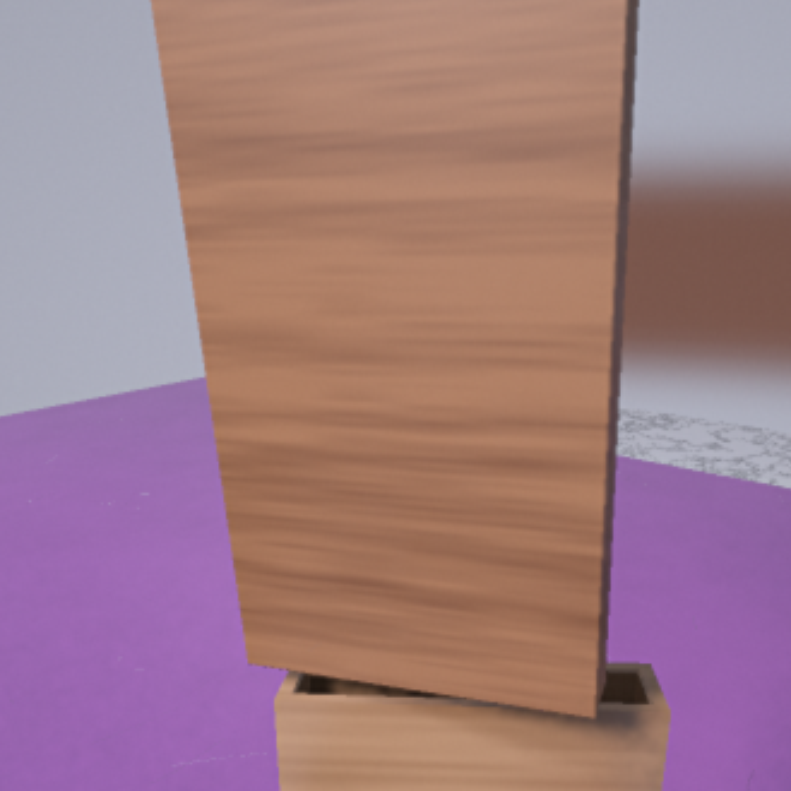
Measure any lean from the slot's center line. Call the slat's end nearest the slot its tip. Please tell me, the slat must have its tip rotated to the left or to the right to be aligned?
To the left.

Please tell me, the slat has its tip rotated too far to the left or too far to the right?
Too far to the right.

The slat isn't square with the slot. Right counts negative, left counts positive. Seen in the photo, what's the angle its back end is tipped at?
3°

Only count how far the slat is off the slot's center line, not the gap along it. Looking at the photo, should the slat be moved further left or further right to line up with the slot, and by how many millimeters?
Further right, 5.5 mm

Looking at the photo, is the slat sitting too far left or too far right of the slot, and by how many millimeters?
Too far left, 5.5 mm

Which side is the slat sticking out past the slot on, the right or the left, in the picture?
left

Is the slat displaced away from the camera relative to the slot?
No

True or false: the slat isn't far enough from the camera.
True

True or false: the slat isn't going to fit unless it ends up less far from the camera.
False

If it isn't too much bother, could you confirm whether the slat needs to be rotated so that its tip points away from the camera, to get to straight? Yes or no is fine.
No

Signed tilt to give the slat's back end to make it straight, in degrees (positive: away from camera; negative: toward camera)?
+3°

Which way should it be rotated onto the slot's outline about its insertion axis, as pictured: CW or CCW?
CCW

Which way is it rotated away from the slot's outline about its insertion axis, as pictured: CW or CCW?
CW

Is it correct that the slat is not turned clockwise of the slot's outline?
No
